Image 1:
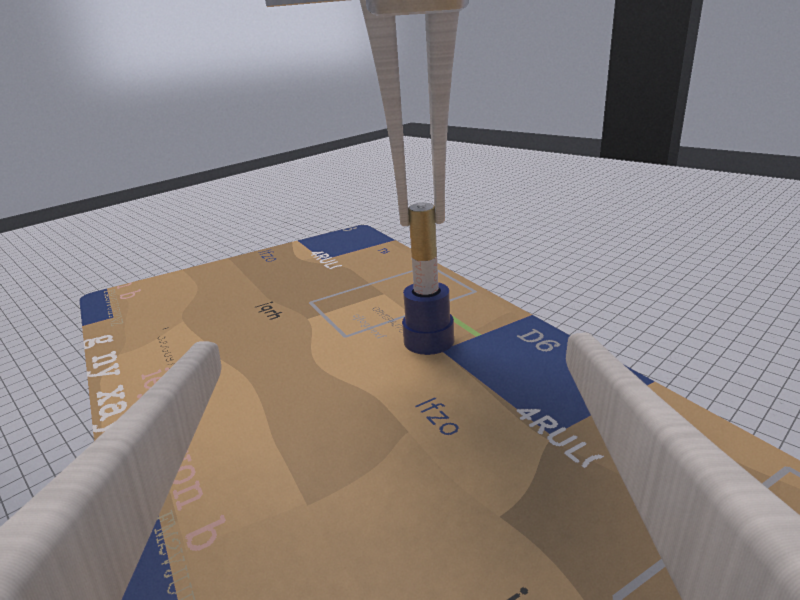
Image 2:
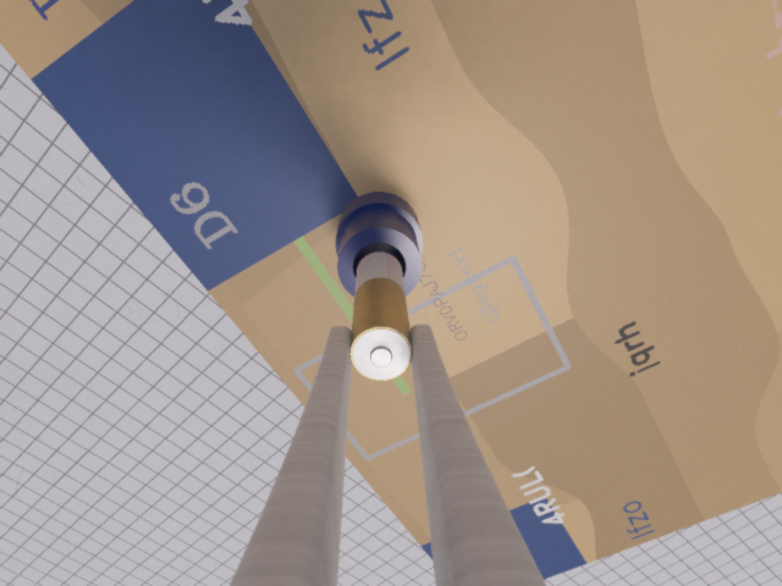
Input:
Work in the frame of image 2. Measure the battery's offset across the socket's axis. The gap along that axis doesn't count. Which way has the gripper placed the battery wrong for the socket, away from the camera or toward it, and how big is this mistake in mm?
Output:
Away from the camera, 1.6 mm.
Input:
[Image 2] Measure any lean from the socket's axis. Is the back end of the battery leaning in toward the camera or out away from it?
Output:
toward
